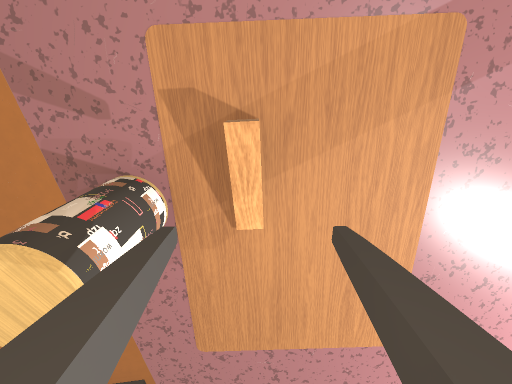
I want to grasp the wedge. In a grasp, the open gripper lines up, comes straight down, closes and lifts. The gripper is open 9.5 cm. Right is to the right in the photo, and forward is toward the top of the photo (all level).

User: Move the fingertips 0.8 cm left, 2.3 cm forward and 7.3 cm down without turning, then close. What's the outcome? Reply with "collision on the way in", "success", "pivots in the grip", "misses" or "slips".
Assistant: success

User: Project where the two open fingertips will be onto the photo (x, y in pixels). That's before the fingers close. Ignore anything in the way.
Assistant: (190, 167) and (300, 167)

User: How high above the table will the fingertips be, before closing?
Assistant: 1.3 cm

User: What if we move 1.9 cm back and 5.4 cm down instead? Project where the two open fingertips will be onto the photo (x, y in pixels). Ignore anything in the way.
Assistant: (198, 220) and (310, 220)

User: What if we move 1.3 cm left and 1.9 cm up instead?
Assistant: (140, 251) and (318, 251)

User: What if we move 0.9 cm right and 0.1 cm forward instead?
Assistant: (191, 232) and (347, 232)

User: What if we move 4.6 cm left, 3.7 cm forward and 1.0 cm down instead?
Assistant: (98, 170) and (258, 170)

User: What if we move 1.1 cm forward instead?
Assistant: (174, 216) and (334, 216)

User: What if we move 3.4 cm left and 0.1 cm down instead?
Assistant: (122, 232) and (277, 232)

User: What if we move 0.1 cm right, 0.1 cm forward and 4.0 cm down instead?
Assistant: (194, 206) and (318, 206)

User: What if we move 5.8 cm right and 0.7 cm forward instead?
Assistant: (272, 222) and (430, 222)
